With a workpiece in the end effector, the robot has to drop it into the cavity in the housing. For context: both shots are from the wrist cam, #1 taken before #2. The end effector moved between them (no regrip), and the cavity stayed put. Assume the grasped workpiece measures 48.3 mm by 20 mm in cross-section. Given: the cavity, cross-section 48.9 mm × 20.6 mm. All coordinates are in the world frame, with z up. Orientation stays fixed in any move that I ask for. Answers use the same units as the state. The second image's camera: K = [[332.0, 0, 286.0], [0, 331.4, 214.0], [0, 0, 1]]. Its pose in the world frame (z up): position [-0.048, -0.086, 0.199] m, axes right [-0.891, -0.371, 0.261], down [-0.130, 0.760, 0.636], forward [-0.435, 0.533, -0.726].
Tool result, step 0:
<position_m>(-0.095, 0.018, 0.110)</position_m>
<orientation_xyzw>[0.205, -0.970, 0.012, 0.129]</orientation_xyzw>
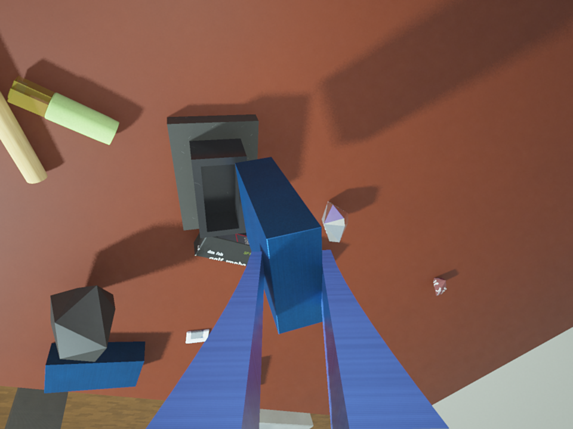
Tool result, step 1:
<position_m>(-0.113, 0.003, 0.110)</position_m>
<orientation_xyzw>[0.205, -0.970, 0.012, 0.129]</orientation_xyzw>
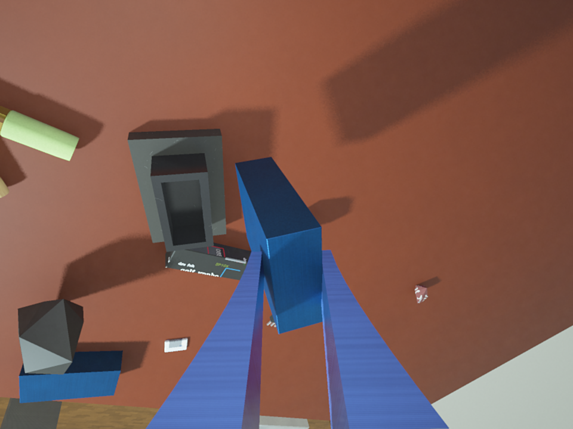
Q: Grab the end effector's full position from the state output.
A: (-0.113, 0.003, 0.110)
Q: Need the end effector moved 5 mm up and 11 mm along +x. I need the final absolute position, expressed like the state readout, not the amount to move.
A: (-0.102, 0.003, 0.115)
